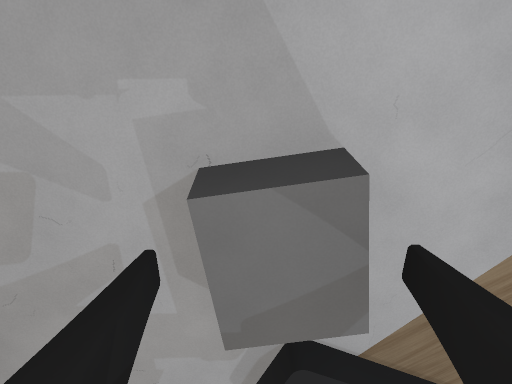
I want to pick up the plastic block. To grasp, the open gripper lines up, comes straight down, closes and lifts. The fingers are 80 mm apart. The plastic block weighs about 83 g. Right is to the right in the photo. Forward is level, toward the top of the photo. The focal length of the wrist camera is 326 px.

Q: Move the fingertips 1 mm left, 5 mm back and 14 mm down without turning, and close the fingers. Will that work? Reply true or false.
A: true

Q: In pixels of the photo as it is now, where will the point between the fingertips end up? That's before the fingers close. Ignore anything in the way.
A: (276, 252)

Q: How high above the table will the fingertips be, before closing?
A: 14 mm
